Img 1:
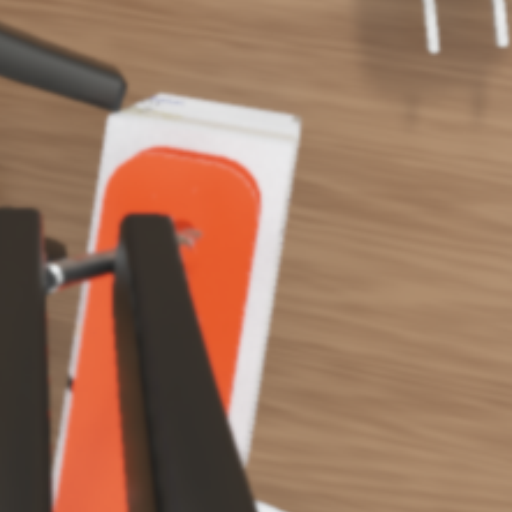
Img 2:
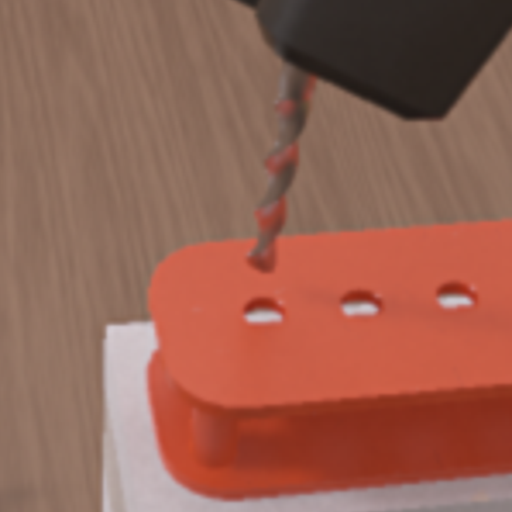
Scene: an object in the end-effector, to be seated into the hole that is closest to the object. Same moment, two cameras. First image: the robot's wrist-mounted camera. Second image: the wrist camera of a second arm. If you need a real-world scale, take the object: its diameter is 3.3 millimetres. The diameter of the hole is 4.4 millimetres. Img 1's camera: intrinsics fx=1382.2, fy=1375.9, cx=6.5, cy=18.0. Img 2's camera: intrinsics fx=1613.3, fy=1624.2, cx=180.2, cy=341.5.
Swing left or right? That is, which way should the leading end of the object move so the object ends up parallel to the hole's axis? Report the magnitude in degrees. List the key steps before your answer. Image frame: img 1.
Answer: Leading end at (194, 238)
50 mm back along its center line: (50, 277)
If it were straight, that would be at (151, 306)
The difference has a component of 102.8 px left
At about 8.69 px/mm, that's 102.8 / 8.69 = 11.8 mm
Its tail end leans asin(11.8 / 50) = 14° that way, so its leading end points right
Answer: 14° left
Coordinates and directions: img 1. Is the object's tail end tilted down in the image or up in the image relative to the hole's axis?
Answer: up
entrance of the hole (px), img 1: (181, 234)
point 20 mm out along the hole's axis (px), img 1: (165, 255)
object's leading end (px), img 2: (259, 264)
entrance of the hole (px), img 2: (264, 311)
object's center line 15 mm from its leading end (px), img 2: (277, 177)
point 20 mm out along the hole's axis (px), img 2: (282, 159)
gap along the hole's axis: 4.4 mm
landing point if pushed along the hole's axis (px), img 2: (256, 295)
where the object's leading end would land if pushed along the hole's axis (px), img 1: (197, 234)
